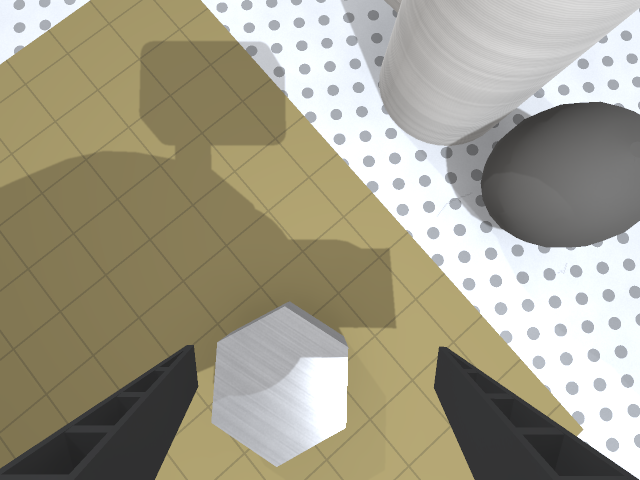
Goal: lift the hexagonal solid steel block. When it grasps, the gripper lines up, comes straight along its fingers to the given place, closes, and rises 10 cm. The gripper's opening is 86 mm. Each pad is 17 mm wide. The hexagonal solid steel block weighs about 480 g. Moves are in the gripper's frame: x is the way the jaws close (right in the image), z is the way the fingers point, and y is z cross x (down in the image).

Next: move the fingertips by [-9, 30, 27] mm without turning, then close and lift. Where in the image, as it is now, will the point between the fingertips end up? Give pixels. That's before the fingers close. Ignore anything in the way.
[296, 383]

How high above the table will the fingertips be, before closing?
9 mm

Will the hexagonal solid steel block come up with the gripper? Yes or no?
Yes

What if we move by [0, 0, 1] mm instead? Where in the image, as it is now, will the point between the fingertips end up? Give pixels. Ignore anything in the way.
[316, 364]
